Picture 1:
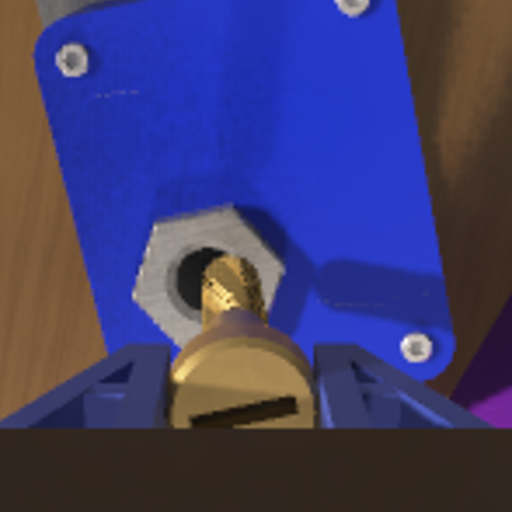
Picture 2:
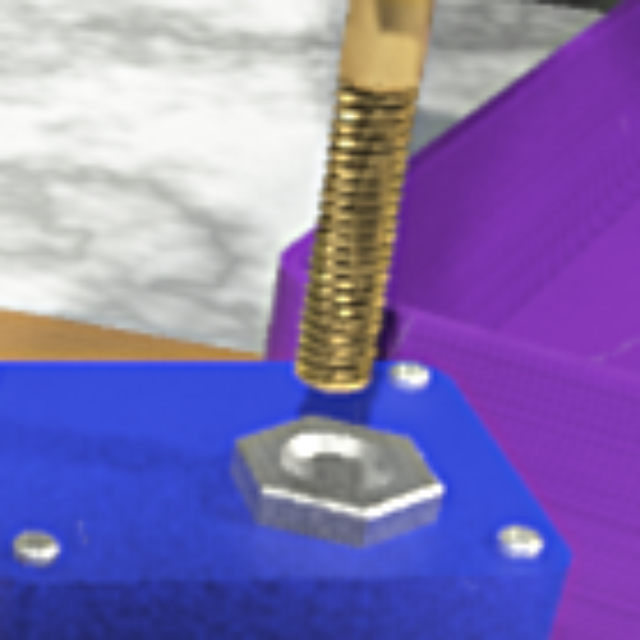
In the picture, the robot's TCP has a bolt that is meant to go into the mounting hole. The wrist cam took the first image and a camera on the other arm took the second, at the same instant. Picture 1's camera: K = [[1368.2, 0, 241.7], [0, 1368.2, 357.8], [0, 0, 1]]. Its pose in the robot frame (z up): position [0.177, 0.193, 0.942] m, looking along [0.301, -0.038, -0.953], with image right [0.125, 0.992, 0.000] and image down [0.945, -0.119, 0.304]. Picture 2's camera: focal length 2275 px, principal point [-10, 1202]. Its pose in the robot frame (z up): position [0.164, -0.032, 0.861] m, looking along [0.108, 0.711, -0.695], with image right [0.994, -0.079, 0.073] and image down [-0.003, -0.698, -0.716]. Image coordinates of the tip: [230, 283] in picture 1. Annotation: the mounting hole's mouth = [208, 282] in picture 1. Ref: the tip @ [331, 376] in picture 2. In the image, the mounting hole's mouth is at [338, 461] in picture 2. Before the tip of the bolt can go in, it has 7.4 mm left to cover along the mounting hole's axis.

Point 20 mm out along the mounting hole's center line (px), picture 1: [204, 322]
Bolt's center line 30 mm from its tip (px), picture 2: [382, 57]
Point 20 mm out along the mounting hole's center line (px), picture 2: [376, 265]
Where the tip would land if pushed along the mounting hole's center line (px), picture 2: [318, 445]
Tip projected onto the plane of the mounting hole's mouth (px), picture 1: [231, 269]

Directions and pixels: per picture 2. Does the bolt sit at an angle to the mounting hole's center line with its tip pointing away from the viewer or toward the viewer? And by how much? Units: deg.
Toward, 1.6 degrees

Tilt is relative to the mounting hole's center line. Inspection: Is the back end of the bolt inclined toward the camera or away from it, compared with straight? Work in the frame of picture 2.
The back end is inclined 1.6° away from the camera.

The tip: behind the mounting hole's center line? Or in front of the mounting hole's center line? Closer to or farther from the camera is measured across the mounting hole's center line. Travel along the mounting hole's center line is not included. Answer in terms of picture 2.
Behind

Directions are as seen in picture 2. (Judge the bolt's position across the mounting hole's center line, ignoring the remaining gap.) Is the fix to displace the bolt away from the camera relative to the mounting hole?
No

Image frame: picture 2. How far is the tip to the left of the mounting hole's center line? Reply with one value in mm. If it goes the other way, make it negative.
2.3

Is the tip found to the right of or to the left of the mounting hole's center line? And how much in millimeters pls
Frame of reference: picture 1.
Right, 3.2 mm
